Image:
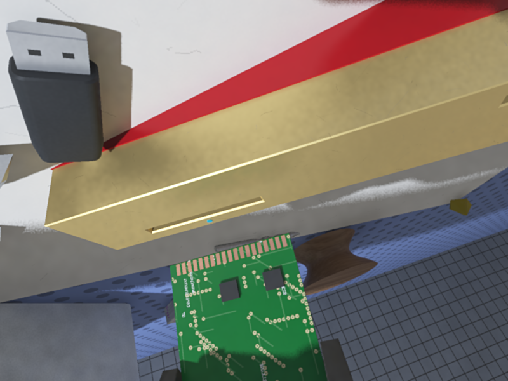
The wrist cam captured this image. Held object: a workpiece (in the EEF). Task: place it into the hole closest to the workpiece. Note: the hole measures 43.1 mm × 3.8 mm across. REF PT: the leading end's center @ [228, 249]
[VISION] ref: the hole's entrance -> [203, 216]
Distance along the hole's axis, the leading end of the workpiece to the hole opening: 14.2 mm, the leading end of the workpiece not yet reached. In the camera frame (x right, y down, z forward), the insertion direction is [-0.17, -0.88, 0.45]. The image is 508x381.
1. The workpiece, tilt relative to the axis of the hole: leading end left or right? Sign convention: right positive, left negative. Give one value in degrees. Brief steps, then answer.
Leading end at [228, 249]
30 mm back along its center line: [246, 351]
If it were straight, that would be at [242, 353]
The difference has a component of 5.3 px right
At about 3.55 px/mm, that's 5.3 / 3.55 = 1.5 mm
Its tail end leans asin(1.5 / 30) = 3° that way, so its leading end points left
=> -3
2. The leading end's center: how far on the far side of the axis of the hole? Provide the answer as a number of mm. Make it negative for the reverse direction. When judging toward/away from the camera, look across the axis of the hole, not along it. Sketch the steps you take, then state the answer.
Leading end at [228, 249], hole at [203, 216]
Gap along the axis ≈ 14.2 mm
Pushed straight in, it lands at [222, 210]
Its miss has a component of 3.5 px towards the camera
Scale that way ≈ 1.15 px/mm
Offset = 3.5 / 1.15 = 3.0 mm
=> -3.0
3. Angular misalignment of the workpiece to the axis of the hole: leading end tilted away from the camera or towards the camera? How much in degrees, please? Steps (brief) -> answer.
If it were straight, the workpiece would be seen about 74° from end-on
It's seen about 77° from end-on
Its tail end leans 77 - 74 = 3° away from the camera, so its leading end points towards the camera
=> Towards, 3°
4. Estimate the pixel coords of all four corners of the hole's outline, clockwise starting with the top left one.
[146, 229], [260, 197], [263, 201], [152, 232]
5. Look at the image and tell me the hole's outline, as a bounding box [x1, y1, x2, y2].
[146, 197, 263, 232]
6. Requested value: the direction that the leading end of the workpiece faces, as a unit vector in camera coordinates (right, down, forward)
[-0.21, -0.89, 0.39]
